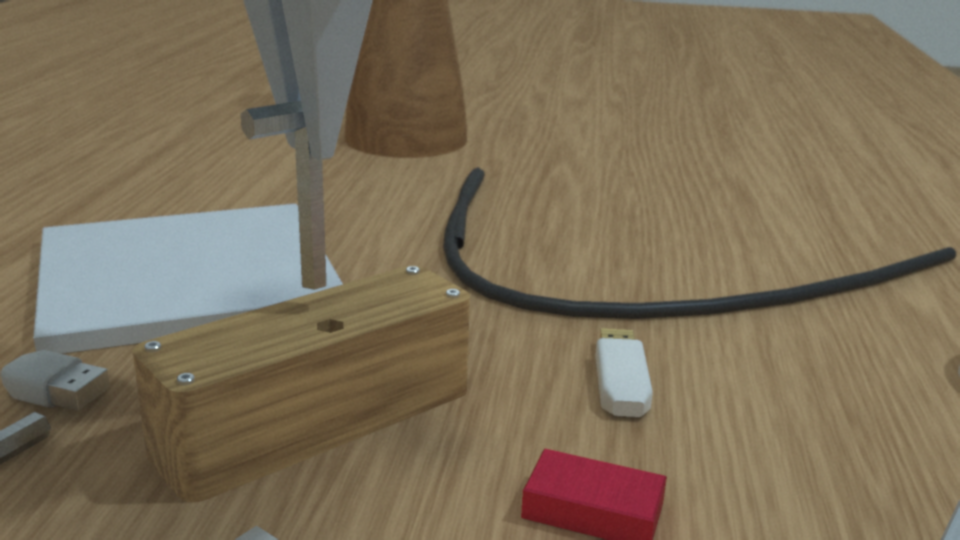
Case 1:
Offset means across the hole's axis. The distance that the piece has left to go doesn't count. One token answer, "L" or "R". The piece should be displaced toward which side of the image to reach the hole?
R

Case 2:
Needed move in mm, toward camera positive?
11.5 mm
